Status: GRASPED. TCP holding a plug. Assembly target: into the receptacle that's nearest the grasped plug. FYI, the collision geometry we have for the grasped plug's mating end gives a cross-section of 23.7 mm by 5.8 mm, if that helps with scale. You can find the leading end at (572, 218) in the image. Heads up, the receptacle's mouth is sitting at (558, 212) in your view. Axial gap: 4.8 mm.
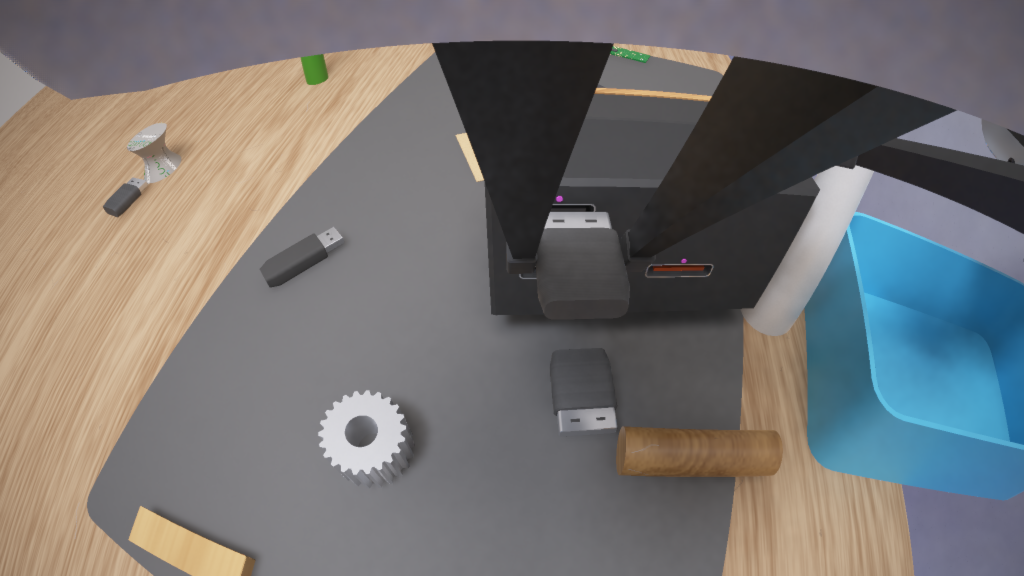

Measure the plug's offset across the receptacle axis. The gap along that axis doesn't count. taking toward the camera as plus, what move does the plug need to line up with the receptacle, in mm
-0.8 mm
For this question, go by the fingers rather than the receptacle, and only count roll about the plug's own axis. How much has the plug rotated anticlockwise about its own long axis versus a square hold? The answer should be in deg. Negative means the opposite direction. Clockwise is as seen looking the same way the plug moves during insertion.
0
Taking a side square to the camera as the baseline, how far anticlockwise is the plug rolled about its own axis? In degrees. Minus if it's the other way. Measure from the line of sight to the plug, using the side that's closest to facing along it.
-12
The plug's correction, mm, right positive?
-4.4 mm
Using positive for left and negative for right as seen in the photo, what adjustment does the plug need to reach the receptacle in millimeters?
+4.4 mm
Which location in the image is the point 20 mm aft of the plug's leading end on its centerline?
(579, 263)
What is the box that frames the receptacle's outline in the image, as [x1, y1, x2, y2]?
[522, 205, 593, 219]
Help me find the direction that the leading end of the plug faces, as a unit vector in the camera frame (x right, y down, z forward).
[-0.02, -0.78, 0.63]
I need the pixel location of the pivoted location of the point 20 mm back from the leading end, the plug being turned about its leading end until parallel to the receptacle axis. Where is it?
(579, 263)
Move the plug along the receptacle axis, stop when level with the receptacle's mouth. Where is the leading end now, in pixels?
(570, 208)
